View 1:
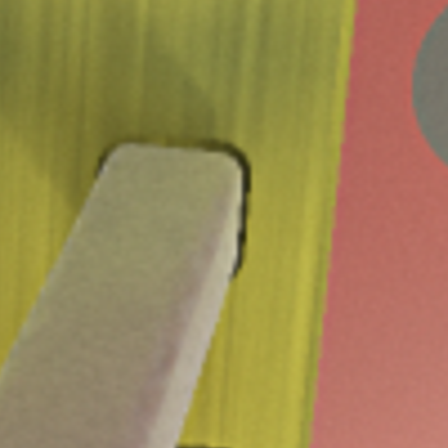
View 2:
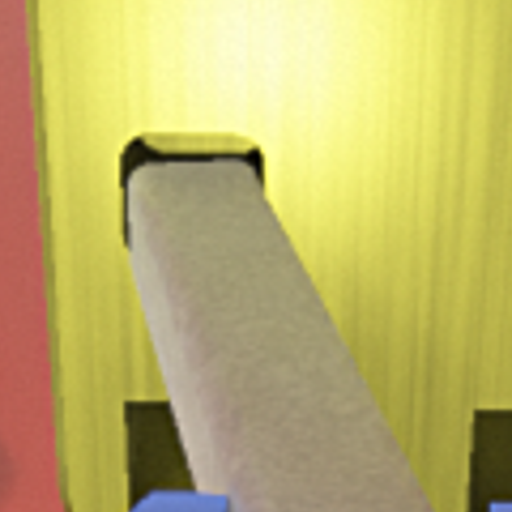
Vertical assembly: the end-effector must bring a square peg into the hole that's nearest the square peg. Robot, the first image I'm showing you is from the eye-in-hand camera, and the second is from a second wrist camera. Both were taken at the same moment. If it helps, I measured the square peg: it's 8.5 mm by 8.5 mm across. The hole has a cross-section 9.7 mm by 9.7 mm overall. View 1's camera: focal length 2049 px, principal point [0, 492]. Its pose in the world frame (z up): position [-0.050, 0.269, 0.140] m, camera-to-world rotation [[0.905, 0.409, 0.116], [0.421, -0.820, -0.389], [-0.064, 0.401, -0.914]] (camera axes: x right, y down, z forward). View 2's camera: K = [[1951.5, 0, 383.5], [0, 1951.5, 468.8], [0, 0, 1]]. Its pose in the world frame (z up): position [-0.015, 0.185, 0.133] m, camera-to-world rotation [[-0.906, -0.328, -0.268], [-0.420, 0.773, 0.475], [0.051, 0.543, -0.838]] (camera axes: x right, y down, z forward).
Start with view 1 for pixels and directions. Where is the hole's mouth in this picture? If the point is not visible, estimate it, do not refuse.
[171, 212]
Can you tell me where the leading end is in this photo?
[172, 210]
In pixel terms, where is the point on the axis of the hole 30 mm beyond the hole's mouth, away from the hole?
[178, 377]
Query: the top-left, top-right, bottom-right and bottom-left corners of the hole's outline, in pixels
[99, 133], [254, 141], [241, 289], [90, 281]
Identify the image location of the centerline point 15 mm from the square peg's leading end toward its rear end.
[130, 311]
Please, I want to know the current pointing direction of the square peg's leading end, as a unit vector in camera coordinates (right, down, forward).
[0.23, -0.50, 0.84]
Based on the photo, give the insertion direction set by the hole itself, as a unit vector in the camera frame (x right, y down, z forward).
[0.06, -0.40, 0.91]
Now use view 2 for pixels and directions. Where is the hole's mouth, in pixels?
[194, 199]
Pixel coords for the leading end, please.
[193, 222]
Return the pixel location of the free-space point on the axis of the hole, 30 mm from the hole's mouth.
[177, 437]
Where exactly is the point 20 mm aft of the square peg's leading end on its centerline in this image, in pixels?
[238, 334]
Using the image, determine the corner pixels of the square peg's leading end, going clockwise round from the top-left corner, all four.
[126, 163], [256, 157], [257, 279], [131, 287]
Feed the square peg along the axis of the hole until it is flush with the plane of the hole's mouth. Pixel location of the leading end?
[194, 209]
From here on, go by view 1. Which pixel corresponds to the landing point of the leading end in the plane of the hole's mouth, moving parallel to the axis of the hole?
[172, 202]
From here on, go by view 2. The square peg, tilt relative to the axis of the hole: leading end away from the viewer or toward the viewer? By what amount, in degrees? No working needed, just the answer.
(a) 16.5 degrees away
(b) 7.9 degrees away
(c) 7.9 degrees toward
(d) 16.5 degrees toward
b
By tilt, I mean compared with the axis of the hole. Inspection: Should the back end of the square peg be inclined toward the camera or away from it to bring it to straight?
The back end should be inclined 7.9° away from the camera.
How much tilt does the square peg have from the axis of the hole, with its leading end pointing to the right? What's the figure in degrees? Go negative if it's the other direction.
-8.6
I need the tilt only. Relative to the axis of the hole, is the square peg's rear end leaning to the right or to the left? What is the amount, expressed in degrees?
Right, 8.6 degrees
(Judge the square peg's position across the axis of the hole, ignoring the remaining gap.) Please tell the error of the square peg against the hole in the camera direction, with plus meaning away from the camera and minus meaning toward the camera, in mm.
+0.7 mm
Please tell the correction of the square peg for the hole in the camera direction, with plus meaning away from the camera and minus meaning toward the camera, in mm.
-0.7 mm
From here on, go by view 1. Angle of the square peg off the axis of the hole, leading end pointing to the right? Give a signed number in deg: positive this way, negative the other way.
10.0
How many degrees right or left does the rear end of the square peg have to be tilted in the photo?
10.0° right.
